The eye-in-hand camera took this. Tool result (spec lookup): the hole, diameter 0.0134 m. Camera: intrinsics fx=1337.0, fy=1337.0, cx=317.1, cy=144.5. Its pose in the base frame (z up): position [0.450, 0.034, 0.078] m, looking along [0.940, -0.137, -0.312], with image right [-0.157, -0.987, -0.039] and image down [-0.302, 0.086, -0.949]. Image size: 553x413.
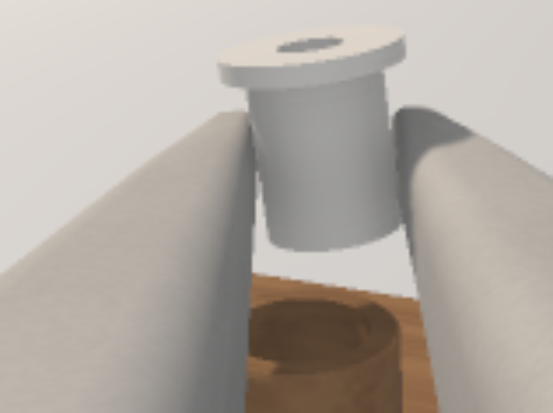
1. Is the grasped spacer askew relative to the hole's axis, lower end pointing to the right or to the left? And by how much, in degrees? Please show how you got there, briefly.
Lower end at [335, 228]
10 mm back along its center line: [321, 126]
If it were straight, that would be at [331, 127]
The difference has a component of 10.1 px to the left
At about 10.81 px/mm, that's 10.1 / 10.81 = 0.9 mm
Its tail end leans asin(0.9 / 10) = 5° that way, so its lower end points to the right
Final answer: Right, 5 deg
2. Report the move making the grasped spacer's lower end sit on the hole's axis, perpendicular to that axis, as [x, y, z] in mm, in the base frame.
[-4.5, 4.5, 0.0]
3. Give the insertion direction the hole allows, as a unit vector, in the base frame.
[0.00, 0.00, -1.00]
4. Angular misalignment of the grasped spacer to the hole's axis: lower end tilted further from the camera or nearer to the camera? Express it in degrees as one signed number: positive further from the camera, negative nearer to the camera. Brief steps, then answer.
Lower end at [335, 228]
10 mm back along its center line: [321, 126]
If it were straight, that would be at [331, 127]
The difference has a component of 2.2 px further from the camera
At about 3.24 px/mm, that's 2.2 / 3.24 = 0.7 mm
Its tail end leans asin(0.7 / 10) = 4° that way, so its lower end points nearer to the camera
Final answer: -4
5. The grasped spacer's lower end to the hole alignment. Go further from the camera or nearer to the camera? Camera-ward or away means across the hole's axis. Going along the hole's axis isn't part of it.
Nearer
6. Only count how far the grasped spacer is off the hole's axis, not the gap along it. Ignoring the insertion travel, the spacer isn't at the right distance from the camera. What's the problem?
It's too far from the camera.
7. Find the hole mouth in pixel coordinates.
[299, 329]
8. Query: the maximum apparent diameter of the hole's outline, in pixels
144 px
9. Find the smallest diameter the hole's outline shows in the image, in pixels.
64 px
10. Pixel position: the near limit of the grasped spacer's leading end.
[336, 250]
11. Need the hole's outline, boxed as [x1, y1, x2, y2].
[227, 298, 371, 362]
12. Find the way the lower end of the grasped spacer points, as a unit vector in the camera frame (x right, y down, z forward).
[0.13, 0.96, 0.25]
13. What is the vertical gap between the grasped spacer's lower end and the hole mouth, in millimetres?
7.8 mm
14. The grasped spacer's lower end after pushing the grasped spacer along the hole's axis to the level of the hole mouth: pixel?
[338, 303]
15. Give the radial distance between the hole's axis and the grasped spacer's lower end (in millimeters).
6.4 mm
